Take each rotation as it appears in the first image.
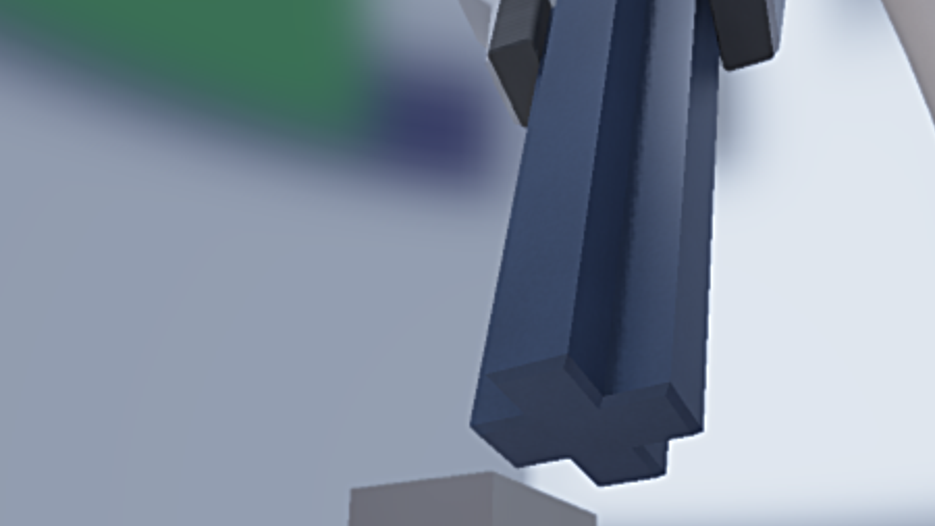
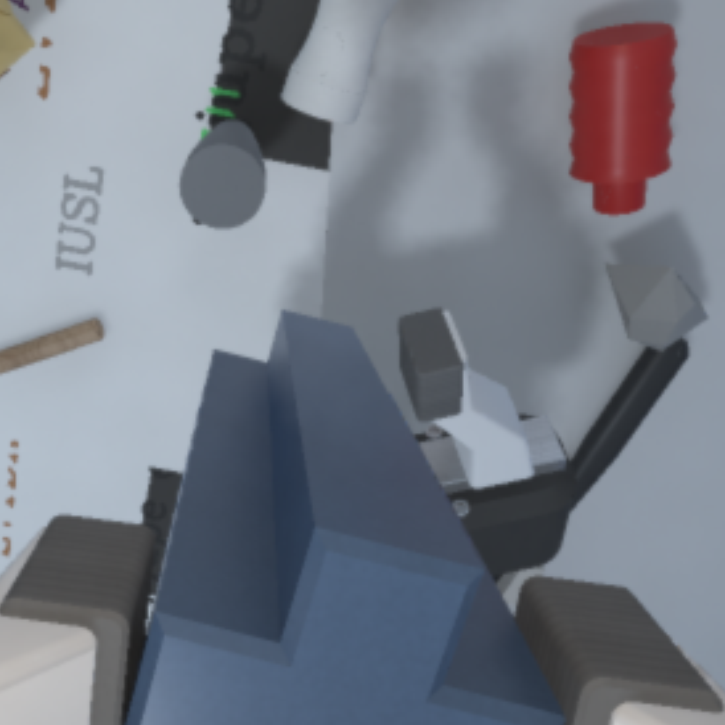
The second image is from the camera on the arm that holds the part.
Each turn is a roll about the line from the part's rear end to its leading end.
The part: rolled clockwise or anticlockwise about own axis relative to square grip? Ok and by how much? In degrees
Anticlockwise, 7.7°
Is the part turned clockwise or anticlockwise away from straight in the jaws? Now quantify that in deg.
Anticlockwise, 7.7°
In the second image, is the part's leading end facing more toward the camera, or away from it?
Away
